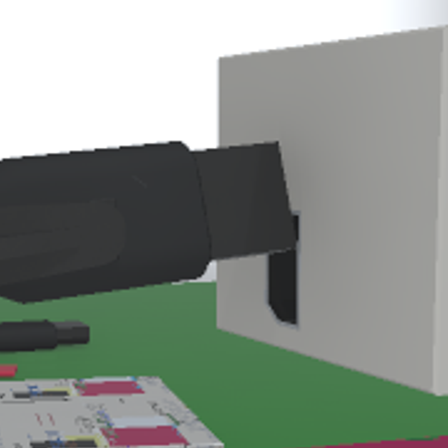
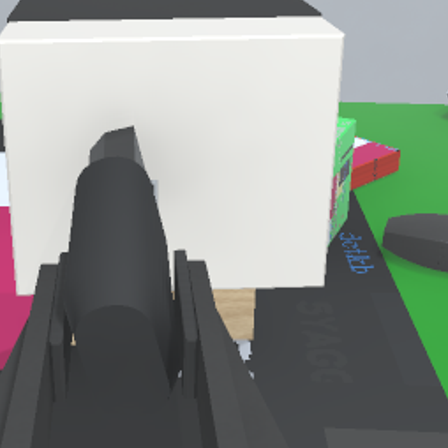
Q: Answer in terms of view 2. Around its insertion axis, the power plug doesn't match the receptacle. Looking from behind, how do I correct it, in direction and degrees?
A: Clockwise by 13°

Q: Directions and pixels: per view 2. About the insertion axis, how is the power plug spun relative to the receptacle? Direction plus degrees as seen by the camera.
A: CCW 13°

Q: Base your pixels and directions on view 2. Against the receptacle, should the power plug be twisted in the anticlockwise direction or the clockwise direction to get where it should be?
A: clockwise

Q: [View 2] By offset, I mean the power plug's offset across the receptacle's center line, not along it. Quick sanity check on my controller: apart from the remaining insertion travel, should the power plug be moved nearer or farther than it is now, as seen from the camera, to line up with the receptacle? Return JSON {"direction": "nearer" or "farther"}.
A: {"direction": "farther"}

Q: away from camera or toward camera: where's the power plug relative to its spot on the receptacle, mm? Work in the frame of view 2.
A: toward camera, 12.2 mm

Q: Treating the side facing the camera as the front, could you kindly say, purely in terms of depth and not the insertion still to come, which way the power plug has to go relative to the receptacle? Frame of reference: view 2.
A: Toward the back

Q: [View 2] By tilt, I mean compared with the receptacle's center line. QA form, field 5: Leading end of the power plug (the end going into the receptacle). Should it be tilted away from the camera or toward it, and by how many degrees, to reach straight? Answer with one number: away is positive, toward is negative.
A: 4°

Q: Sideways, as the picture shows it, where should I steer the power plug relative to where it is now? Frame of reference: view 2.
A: Further right

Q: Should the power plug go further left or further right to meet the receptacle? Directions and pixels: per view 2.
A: right

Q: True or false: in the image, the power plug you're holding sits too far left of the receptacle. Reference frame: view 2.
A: True
